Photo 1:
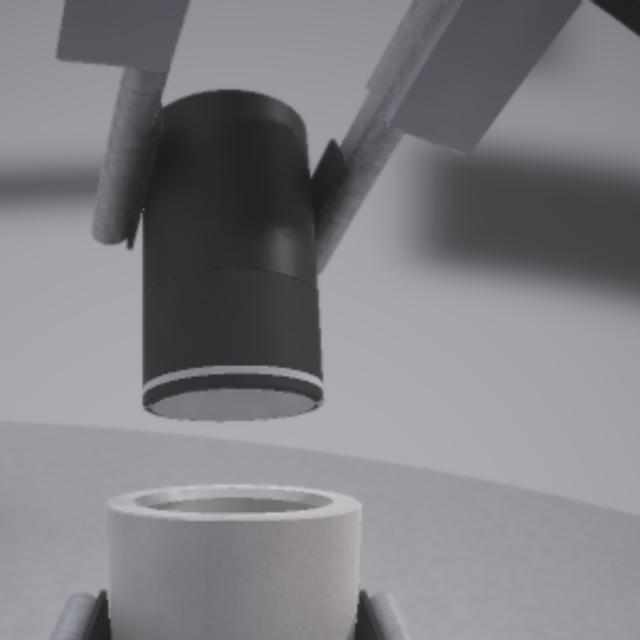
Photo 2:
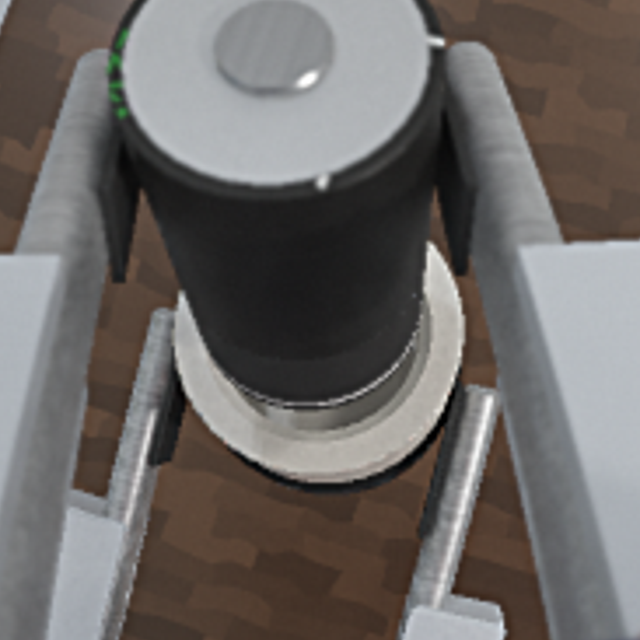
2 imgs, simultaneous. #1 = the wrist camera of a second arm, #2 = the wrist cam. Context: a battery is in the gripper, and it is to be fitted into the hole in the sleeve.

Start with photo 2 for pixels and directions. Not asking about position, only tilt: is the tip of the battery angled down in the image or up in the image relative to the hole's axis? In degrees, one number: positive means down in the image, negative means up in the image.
10
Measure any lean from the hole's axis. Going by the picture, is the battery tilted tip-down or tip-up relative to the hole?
tip-down
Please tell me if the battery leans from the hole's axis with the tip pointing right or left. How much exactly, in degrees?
left, 1°
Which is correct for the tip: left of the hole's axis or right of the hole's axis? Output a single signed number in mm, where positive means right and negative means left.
0.1
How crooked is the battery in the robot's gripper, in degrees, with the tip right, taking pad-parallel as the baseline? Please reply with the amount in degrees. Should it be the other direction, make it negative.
4
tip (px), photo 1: (233, 407)
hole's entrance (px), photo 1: (233, 498)
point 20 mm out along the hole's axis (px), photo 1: (233, 391)
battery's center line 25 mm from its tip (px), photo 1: (230, 282)
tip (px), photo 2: (308, 305)
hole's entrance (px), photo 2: (316, 328)
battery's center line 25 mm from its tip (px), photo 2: (298, 225)
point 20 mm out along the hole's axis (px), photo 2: (306, 300)
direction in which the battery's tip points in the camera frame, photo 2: [0.06, 0.57, 0.82]
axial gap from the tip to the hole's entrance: 17.1 mm
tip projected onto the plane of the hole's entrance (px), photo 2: (317, 328)
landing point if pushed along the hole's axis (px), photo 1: (233, 498)
